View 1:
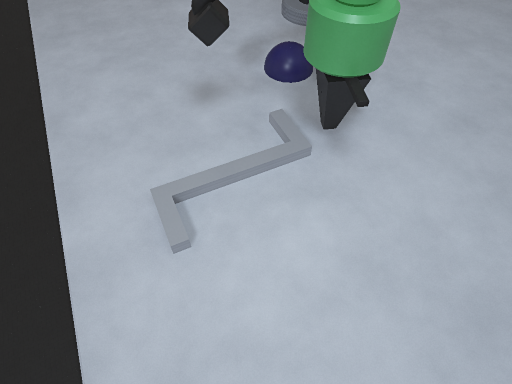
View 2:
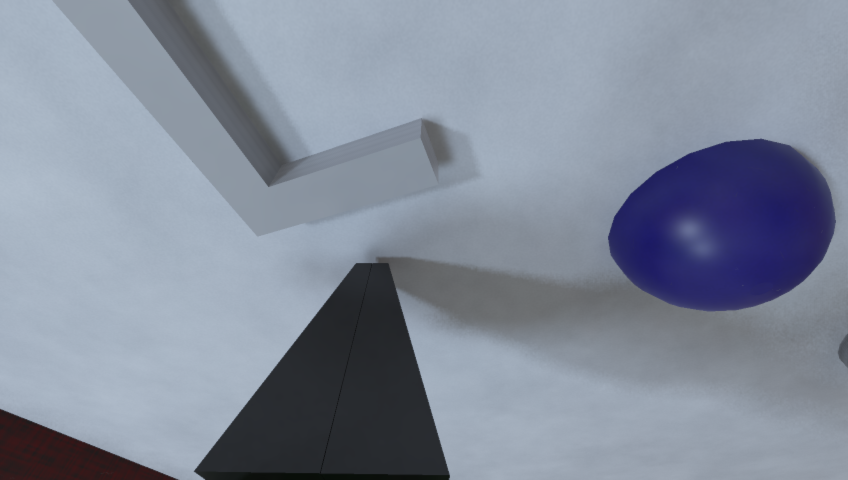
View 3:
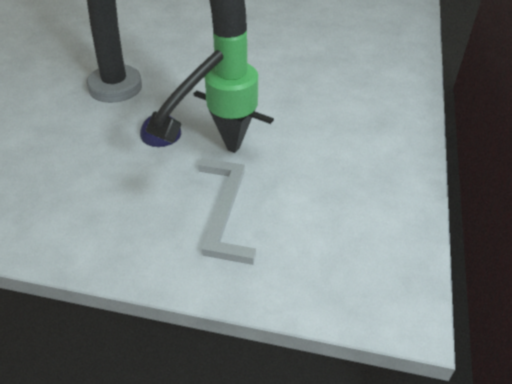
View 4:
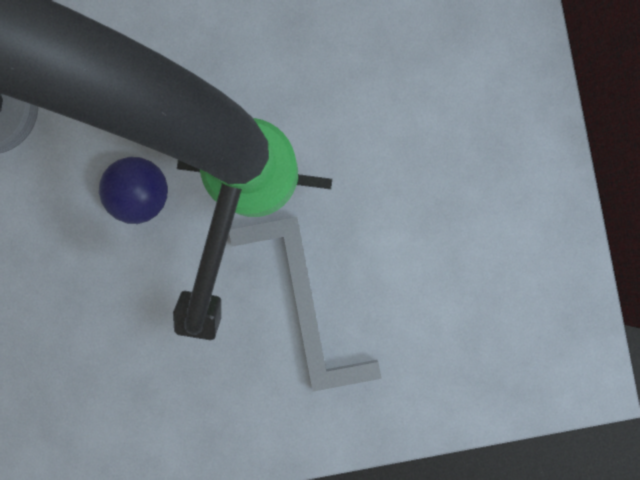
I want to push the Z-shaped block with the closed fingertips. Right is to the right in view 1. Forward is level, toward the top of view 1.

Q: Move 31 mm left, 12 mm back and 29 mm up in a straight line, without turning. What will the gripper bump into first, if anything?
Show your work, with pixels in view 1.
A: Path of the gripper's tip: [328, 125] to [303, 111]
Height above the table: 5 mm to 34 mm
Nothing is in the way.
Answer: Nothing
